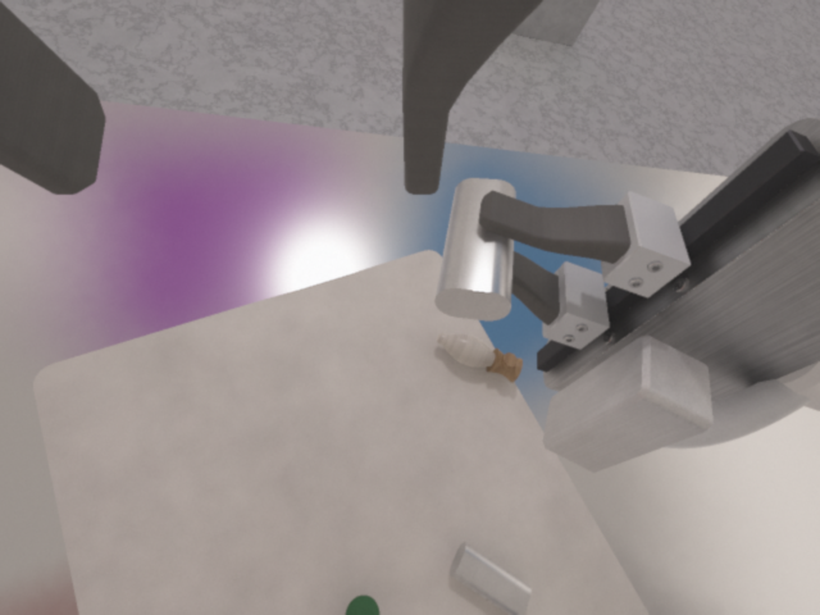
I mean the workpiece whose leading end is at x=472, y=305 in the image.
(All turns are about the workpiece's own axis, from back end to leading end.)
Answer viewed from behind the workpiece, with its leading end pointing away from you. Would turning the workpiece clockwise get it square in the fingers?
No
